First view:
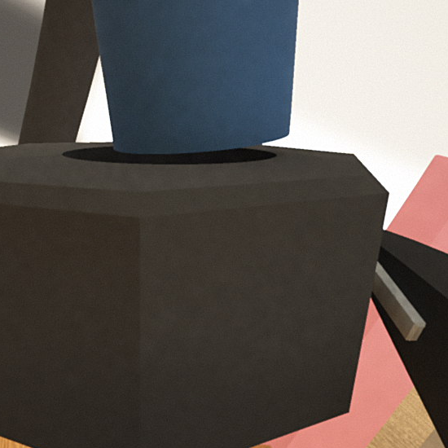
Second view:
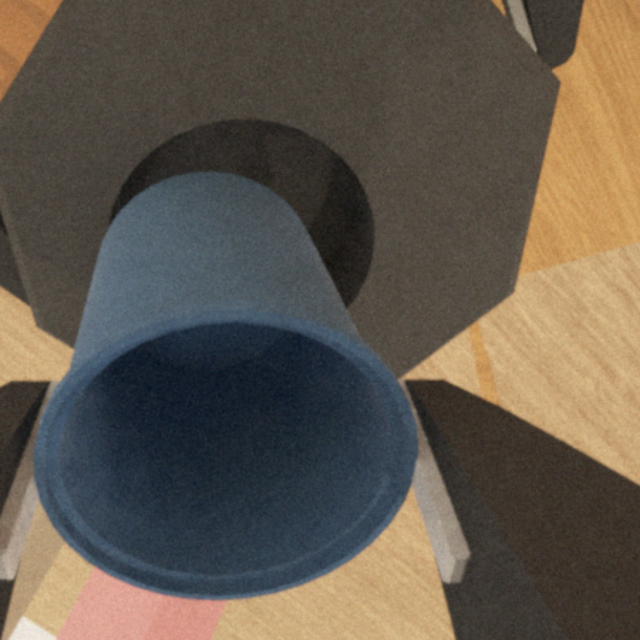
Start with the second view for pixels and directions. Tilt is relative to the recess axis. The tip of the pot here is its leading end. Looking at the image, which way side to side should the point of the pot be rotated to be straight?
Right

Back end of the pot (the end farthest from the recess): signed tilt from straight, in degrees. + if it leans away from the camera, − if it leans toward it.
-5.0°

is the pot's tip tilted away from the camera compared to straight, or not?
yes

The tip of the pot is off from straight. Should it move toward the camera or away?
toward

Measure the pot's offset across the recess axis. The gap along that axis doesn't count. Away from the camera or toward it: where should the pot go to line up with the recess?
Toward it

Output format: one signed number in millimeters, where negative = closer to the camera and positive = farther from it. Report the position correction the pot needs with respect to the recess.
-3.3

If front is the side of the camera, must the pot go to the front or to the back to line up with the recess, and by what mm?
To the front, 3.3 mm.

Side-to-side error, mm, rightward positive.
-5.5 mm

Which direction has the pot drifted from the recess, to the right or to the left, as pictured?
It has drifted to the left.

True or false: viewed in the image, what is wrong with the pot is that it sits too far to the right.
False
